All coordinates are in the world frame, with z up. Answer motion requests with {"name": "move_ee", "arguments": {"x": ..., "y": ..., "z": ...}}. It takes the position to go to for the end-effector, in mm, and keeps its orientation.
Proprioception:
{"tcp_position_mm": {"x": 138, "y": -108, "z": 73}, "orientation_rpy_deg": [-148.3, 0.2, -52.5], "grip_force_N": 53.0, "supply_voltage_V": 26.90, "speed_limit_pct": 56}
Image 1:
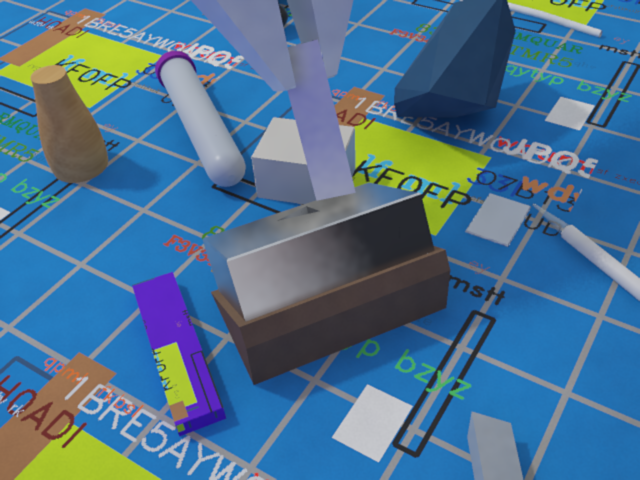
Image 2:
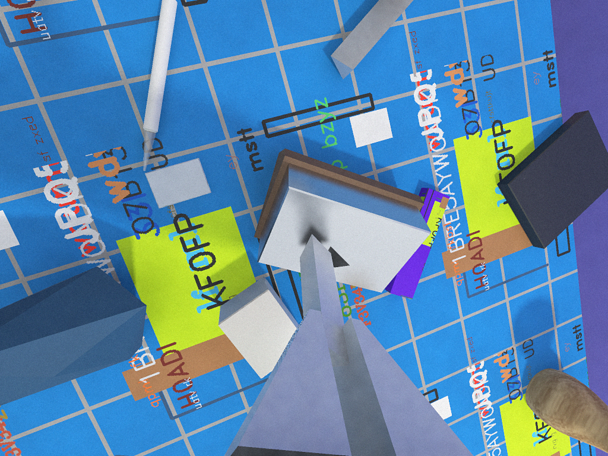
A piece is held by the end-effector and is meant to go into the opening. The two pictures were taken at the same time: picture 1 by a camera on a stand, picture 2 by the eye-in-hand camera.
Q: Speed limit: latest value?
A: 56%
